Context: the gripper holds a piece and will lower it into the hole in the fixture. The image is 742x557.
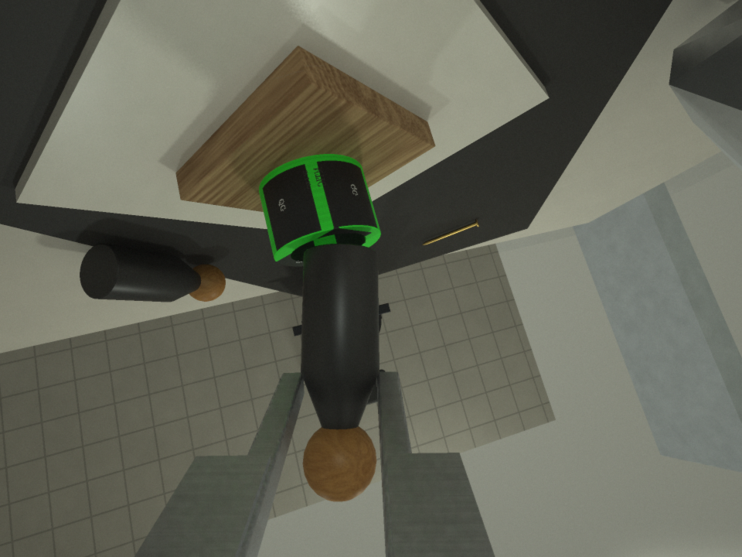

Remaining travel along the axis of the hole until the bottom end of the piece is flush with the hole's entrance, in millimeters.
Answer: 5 mm
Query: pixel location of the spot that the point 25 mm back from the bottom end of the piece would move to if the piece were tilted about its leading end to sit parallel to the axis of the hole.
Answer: [357, 317]
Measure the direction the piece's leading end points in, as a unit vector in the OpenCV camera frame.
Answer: [-0.01, -0.98, 0.20]
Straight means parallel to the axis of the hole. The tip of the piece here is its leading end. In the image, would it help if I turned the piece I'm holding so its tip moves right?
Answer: No
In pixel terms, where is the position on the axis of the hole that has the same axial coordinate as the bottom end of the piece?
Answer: [331, 259]
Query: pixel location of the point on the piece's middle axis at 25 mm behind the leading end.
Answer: [340, 320]
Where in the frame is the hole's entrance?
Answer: [328, 248]
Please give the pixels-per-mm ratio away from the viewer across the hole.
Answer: 0.7
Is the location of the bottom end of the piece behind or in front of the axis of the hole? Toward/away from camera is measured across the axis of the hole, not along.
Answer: in front
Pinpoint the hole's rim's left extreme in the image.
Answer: [291, 257]
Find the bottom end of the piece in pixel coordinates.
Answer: [341, 253]
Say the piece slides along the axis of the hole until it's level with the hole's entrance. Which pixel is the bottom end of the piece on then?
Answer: [337, 242]
